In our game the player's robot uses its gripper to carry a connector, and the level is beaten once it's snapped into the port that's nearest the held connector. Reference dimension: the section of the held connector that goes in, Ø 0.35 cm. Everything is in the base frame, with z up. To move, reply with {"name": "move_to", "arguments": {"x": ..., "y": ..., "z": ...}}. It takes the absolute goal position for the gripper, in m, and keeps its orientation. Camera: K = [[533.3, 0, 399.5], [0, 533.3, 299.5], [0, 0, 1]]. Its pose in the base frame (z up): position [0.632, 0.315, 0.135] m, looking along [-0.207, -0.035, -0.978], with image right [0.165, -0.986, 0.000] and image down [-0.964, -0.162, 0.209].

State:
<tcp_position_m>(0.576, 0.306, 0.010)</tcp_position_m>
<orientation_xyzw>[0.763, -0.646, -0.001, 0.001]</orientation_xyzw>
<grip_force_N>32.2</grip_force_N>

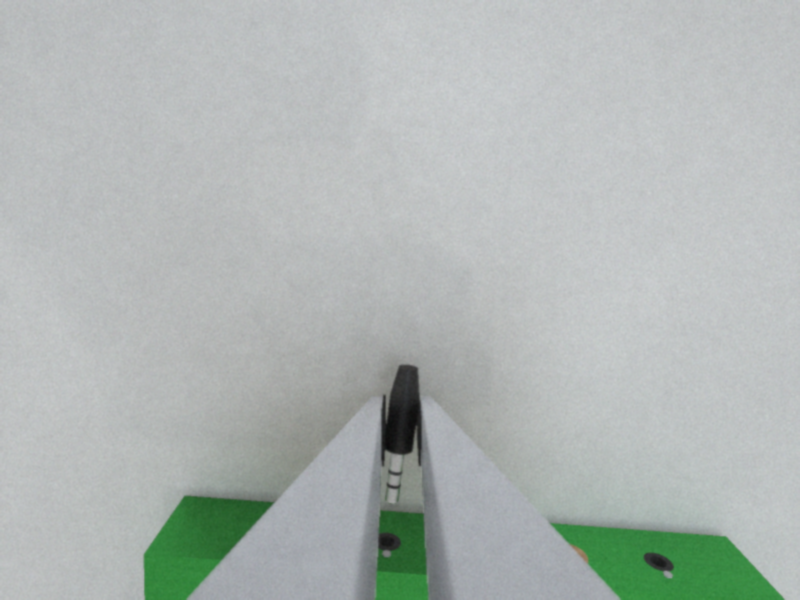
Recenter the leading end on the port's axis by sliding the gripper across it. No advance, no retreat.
{"name": "move_to", "arguments": {"x": 0.576, "y": 0.306, "z": 0.008}}
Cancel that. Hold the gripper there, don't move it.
{"name": "move_to", "arguments": {"x": 0.576, "y": 0.306, "z": 0.010}}
